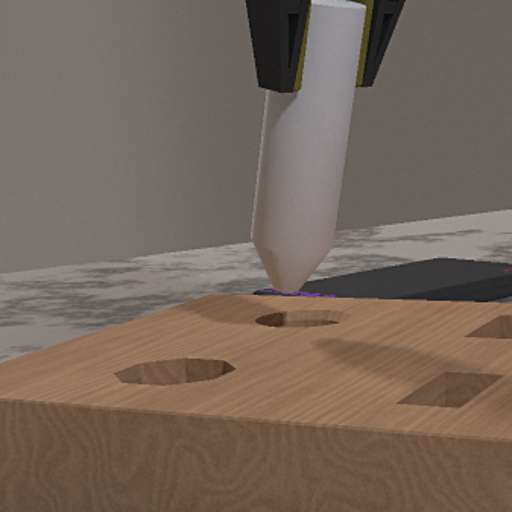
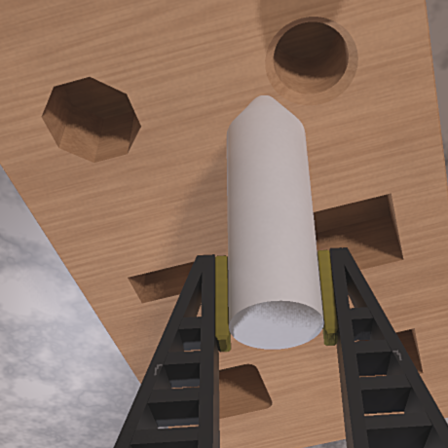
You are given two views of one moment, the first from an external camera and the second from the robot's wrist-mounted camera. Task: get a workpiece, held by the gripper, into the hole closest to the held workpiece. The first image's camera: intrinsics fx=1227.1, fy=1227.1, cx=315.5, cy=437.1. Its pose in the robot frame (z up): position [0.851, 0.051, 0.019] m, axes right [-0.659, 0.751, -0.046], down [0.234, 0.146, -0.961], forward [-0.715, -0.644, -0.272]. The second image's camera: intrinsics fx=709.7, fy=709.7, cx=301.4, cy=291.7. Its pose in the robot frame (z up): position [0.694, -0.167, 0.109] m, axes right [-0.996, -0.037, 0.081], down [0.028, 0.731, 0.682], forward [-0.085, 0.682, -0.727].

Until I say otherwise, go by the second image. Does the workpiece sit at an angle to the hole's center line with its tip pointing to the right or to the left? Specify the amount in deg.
2 deg right

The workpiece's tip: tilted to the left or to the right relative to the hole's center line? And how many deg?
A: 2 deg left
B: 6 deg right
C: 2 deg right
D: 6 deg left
C

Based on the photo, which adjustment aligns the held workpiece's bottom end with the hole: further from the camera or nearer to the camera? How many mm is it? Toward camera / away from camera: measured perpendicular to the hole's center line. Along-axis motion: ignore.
3 mm nearer

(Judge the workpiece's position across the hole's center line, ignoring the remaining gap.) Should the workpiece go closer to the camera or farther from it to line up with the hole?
Closer

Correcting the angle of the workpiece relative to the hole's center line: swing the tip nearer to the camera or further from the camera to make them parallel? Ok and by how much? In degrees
13 deg further
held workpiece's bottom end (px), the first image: (285, 288)
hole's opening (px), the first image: (303, 318)
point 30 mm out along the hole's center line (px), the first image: (295, 157)
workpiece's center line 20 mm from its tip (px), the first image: (299, 179)
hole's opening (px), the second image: (311, 63)
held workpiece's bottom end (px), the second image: (264, 104)
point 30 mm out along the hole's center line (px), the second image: (328, 143)
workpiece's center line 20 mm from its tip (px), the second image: (268, 182)
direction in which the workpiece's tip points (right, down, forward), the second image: [-0.07, -0.83, 0.55]
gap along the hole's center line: 7 mm
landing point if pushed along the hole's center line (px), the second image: (262, 86)
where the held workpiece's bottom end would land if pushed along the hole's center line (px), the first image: (287, 329)
